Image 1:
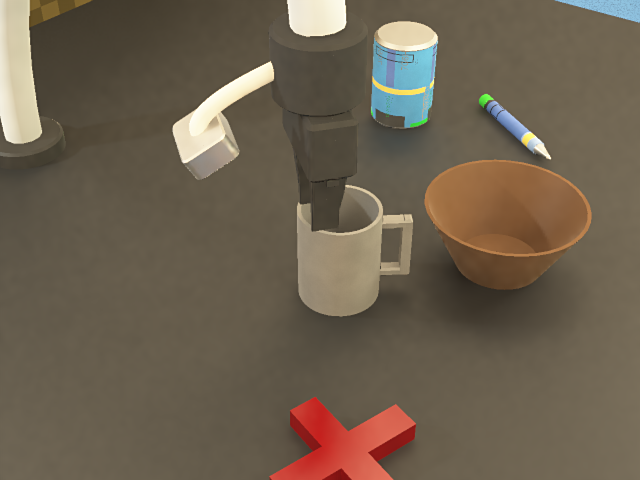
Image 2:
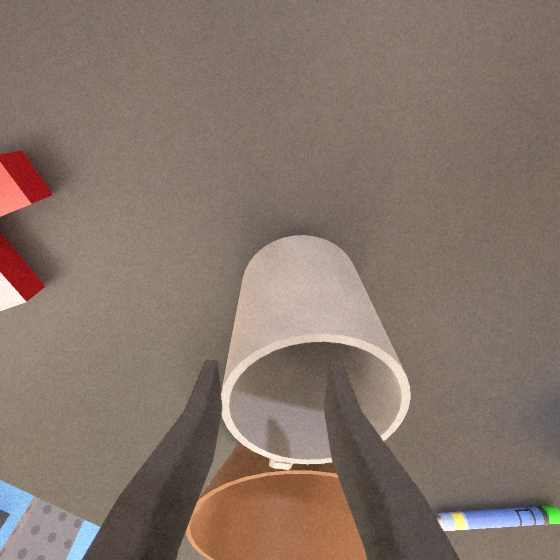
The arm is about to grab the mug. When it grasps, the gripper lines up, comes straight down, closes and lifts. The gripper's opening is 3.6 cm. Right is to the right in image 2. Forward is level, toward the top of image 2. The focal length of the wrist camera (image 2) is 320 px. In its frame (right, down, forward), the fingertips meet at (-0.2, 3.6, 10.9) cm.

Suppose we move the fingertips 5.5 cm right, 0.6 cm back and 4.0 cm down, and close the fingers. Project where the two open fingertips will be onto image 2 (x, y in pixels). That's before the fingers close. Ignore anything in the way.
(353, 327) and (431, 327)

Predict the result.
A finger hits the mug on the way in.

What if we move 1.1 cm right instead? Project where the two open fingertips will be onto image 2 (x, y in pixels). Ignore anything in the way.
(253, 385) and (359, 386)

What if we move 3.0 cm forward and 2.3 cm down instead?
(222, 275) and (323, 275)

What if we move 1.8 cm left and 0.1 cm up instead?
(164, 389) and (271, 389)

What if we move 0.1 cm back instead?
(220, 387) and (326, 387)
